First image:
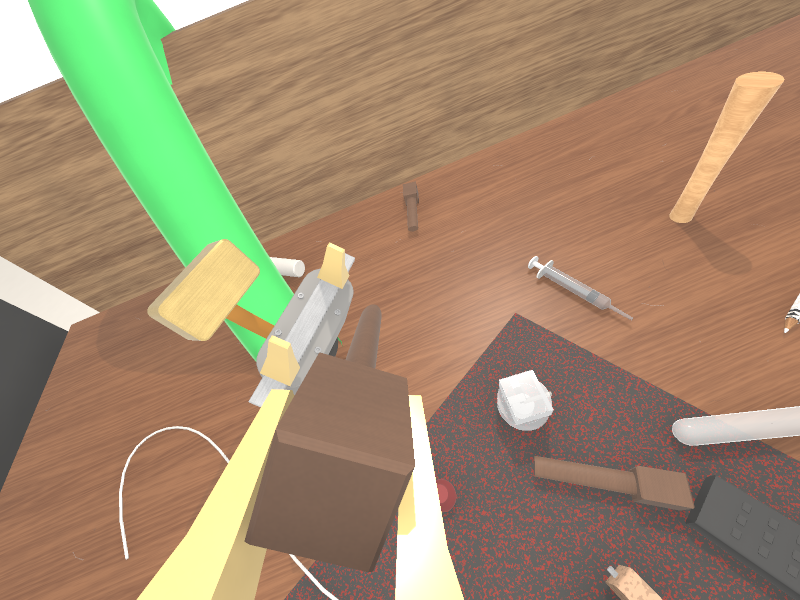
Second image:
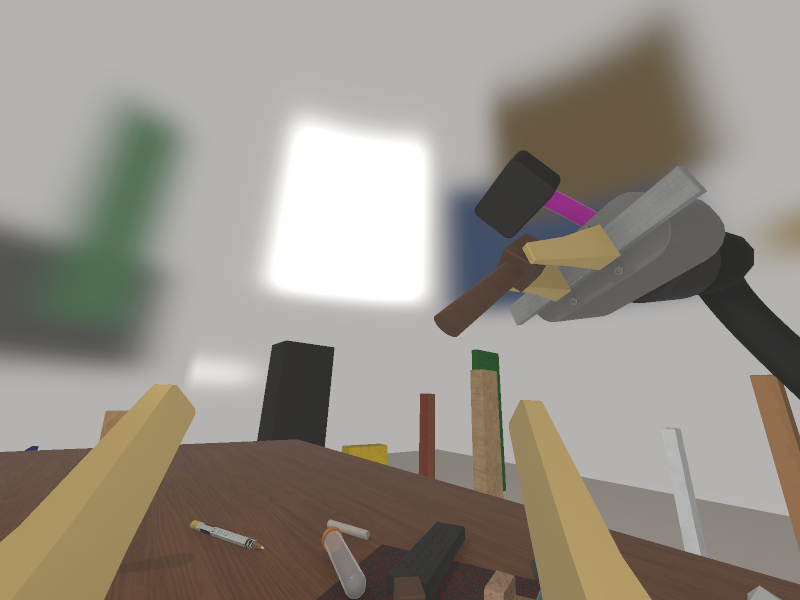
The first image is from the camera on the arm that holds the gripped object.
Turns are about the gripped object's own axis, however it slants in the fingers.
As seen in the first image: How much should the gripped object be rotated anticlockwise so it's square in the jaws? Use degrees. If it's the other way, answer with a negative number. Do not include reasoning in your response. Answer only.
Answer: 16.4
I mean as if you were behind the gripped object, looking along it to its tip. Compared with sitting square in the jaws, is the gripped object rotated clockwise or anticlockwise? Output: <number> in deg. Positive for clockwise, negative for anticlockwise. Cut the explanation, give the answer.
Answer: 16.4
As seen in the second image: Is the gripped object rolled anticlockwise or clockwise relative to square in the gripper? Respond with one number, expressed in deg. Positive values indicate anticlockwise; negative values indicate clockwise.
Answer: 16.4
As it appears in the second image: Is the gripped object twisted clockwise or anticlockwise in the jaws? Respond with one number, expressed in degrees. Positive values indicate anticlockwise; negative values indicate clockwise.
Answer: 16.4
